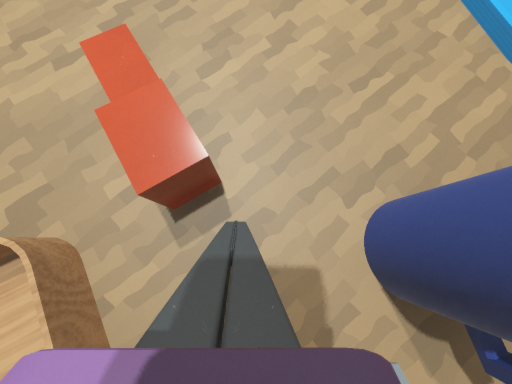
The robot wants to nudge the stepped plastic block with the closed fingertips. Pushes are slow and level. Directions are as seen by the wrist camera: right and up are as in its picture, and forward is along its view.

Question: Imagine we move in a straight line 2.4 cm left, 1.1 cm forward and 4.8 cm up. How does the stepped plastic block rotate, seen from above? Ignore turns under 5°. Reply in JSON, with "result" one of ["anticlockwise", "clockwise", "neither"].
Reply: {"result": "anticlockwise"}
